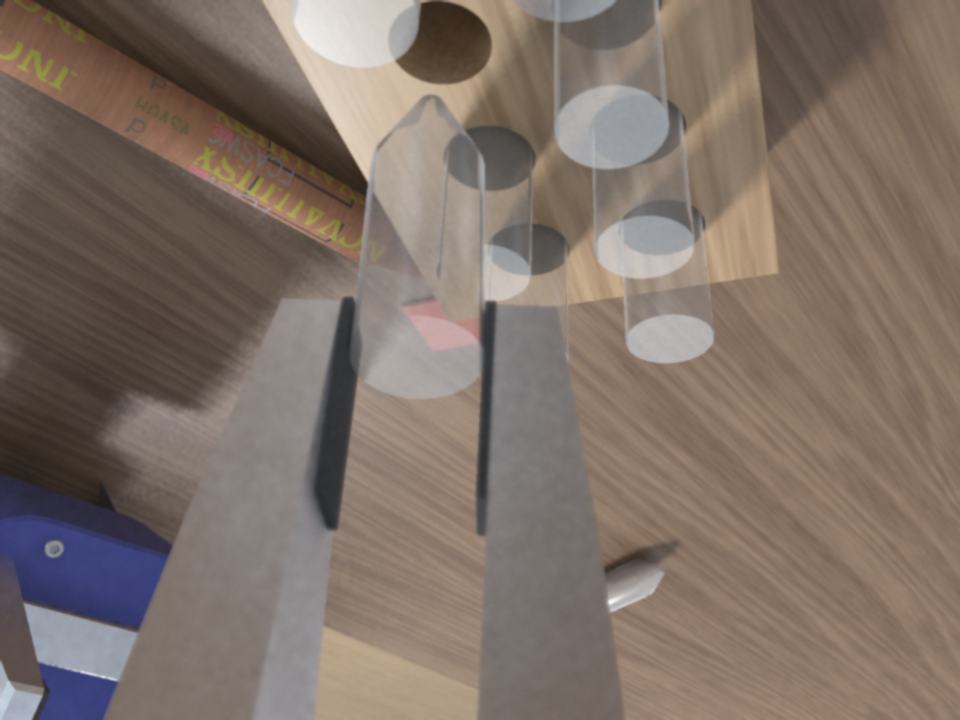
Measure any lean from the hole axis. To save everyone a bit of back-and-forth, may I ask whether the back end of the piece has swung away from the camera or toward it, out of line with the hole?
Toward

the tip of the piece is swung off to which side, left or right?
left

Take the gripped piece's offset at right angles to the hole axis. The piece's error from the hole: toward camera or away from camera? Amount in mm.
Toward camera, 4 mm.
